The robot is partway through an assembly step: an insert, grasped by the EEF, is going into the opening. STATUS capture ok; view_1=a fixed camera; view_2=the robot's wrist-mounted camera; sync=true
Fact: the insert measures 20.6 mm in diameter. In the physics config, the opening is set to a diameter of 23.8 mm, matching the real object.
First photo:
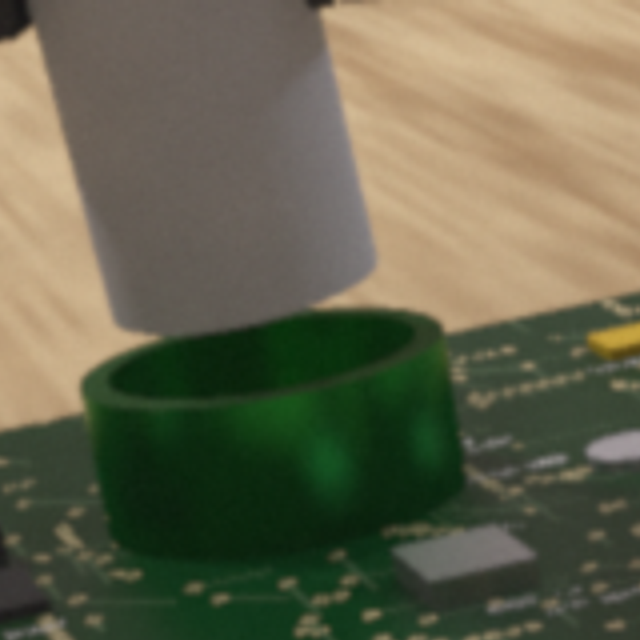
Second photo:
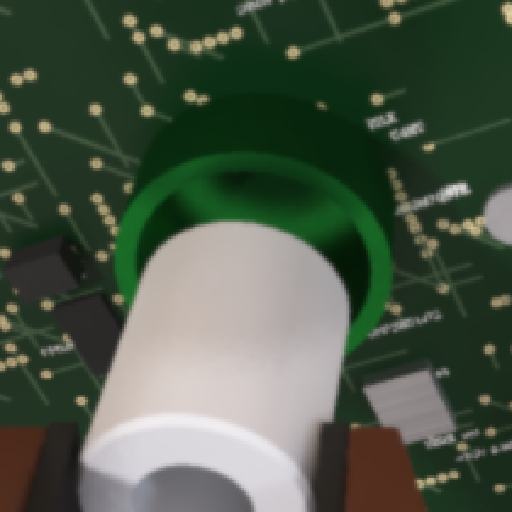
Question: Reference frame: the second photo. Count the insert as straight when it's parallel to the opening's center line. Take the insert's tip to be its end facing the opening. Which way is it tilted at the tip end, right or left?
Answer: right

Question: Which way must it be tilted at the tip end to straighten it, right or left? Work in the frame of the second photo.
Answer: left

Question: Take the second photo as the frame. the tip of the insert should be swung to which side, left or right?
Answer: left

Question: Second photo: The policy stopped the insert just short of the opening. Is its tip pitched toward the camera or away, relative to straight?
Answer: Its tip is pitched toward the camera.

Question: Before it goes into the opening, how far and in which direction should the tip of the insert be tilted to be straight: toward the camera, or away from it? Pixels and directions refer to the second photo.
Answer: 4° away from the camera
